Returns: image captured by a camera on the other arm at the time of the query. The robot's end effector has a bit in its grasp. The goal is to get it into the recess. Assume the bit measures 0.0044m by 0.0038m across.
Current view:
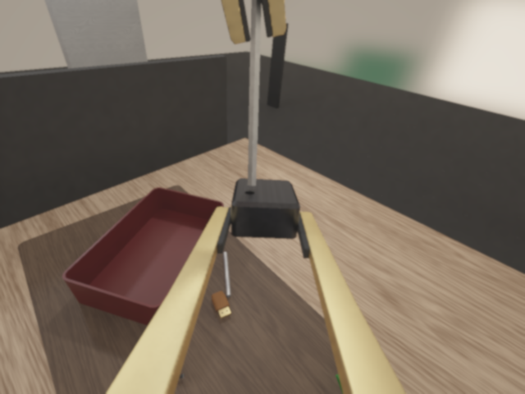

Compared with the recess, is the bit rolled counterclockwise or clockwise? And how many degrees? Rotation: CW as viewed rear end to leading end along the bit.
Unclear from this view: probably between 17° clockwise and 31° counterclockwise. I'd look again from closer, or from another side.
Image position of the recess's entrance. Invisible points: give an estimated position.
x=249, y=192
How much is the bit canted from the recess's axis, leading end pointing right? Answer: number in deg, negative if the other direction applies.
1
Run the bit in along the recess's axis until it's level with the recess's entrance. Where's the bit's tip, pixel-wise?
x=251, y=189
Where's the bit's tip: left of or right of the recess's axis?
Right
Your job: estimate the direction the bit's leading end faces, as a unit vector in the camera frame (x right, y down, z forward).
[-0.04, 0.96, 0.27]
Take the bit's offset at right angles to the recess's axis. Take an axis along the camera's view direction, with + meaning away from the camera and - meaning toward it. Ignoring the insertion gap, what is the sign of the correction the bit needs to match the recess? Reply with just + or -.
-
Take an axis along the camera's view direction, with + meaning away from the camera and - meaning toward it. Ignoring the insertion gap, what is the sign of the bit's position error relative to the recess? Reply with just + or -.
+
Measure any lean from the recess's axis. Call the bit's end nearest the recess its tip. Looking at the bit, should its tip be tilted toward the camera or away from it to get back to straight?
away
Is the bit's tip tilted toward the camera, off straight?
Yes.
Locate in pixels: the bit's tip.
x=251, y=185
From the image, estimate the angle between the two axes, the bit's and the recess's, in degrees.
7°
